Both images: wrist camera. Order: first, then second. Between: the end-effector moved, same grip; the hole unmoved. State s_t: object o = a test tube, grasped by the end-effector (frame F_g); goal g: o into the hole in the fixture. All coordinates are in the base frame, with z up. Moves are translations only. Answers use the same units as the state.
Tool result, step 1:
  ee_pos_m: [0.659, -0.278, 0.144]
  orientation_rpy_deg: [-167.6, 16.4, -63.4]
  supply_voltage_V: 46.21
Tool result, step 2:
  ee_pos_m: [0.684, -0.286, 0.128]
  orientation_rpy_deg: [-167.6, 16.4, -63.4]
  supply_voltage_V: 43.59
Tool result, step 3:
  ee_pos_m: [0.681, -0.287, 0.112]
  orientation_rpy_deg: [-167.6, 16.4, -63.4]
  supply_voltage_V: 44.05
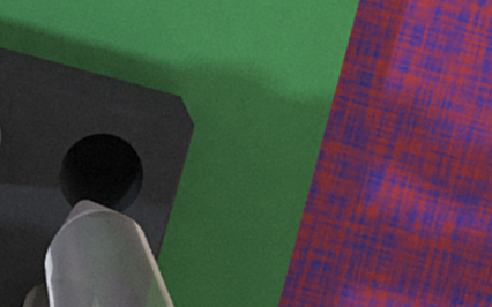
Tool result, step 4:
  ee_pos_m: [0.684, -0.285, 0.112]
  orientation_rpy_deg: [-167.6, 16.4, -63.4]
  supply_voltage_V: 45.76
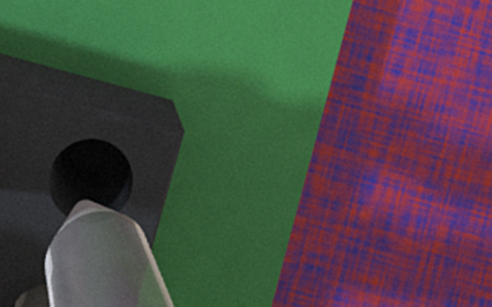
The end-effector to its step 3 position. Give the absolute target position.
[0.681, -0.287, 0.112]

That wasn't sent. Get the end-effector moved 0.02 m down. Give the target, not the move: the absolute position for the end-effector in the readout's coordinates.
[0.684, -0.285, 0.092]

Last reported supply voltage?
45.76 V
